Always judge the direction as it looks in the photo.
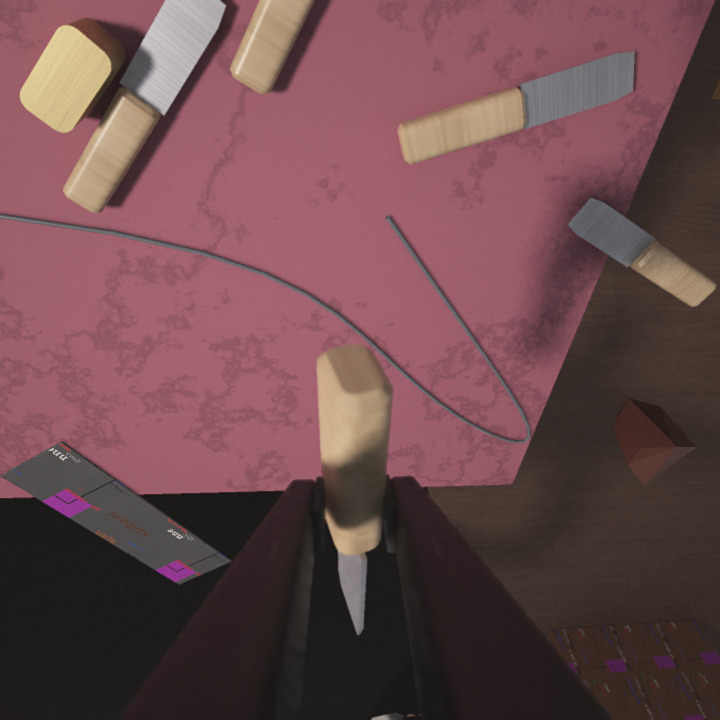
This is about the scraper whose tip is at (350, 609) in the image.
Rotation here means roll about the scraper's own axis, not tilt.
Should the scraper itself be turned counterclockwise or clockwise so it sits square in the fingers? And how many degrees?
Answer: Clockwise, 17.6°
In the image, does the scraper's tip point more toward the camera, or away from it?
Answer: Away
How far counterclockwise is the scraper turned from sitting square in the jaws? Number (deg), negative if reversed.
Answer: 17.6
